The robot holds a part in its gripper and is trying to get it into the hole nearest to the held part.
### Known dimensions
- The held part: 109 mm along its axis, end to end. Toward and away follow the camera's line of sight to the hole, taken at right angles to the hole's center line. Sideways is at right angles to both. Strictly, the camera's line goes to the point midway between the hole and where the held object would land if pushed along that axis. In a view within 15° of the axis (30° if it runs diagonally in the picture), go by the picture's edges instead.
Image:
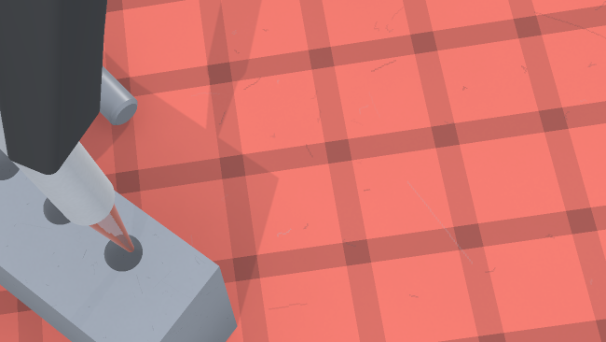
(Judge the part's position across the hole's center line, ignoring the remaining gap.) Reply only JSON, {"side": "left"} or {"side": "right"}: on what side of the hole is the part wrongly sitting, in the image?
{"side": "right"}
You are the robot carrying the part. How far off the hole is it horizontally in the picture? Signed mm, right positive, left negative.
+1.9 mm
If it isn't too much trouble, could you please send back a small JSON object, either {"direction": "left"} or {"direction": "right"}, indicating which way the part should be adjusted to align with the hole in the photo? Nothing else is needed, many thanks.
{"direction": "left"}
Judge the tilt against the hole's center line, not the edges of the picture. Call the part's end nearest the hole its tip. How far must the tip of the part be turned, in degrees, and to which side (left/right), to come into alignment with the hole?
5 degrees, left
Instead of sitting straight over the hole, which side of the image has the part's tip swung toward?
Right
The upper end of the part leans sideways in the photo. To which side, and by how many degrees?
Left, 5°
